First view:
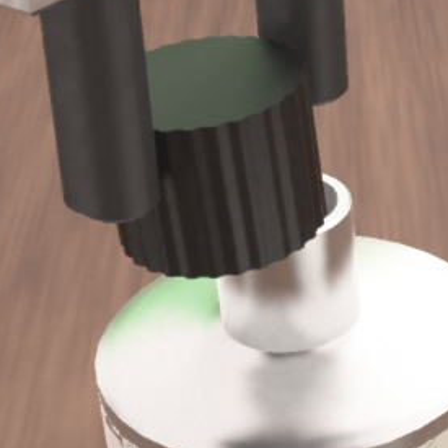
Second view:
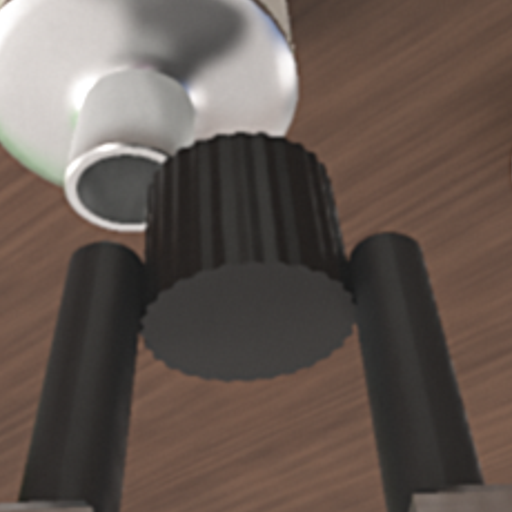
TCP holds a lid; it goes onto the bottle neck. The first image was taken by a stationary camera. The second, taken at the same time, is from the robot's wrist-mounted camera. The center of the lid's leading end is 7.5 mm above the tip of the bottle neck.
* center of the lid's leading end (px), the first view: (223, 222)
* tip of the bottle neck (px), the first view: (279, 202)
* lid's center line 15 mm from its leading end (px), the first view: (206, 120)
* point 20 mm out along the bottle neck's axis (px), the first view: (265, 75)
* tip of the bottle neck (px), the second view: (129, 191)
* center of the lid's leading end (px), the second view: (239, 196)
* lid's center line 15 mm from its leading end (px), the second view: (246, 286)
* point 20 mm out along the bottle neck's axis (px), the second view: (116, 302)
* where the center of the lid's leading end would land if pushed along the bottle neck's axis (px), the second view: (238, 159)
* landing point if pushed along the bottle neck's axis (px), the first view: (230, 271)
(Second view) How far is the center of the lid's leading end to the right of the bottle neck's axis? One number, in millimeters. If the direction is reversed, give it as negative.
17.0
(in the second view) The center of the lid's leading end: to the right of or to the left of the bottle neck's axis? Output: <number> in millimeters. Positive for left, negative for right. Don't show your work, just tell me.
-17.0
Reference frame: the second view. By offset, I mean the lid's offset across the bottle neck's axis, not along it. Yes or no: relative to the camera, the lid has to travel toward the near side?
No
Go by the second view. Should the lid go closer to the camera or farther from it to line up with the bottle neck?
Farther
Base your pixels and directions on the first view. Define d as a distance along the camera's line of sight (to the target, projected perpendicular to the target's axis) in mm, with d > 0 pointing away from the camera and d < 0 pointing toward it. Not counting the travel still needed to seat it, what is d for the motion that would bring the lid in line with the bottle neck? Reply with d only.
16.9
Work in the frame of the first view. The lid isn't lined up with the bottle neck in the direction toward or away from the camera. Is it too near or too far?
Too near
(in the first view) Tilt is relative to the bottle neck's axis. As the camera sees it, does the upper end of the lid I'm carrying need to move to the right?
Yes
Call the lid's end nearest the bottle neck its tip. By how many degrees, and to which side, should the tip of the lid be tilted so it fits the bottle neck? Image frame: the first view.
2.0° to the left
